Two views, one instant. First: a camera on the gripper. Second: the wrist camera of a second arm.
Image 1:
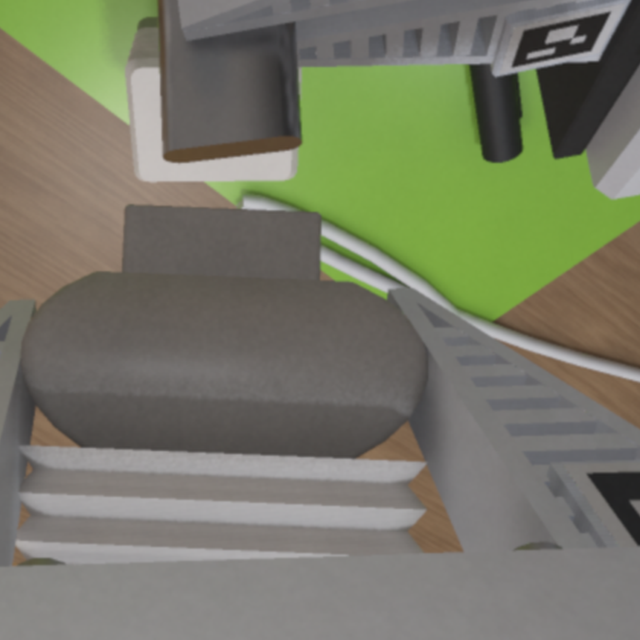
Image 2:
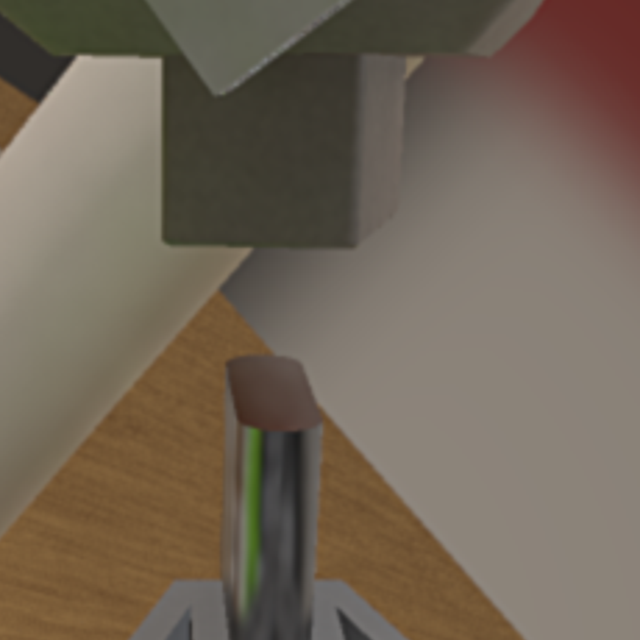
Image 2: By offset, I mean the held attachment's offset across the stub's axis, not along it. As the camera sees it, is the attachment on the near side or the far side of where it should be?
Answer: the far side
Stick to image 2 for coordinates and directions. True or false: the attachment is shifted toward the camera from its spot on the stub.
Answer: False
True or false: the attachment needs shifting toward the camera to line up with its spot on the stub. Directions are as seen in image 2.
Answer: True
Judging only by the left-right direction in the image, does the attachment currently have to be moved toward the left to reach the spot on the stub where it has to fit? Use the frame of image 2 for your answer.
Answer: Yes
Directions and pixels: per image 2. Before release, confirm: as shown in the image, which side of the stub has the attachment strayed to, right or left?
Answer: Right
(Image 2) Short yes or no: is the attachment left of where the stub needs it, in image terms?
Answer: No
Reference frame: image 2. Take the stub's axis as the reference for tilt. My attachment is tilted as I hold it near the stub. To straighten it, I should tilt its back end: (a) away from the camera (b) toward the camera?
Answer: b
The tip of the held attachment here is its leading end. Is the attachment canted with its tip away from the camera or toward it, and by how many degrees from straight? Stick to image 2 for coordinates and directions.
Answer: Tip toward the camera, 4.3°
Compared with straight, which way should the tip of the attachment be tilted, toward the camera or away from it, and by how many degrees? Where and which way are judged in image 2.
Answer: Away from the camera, 4.3°
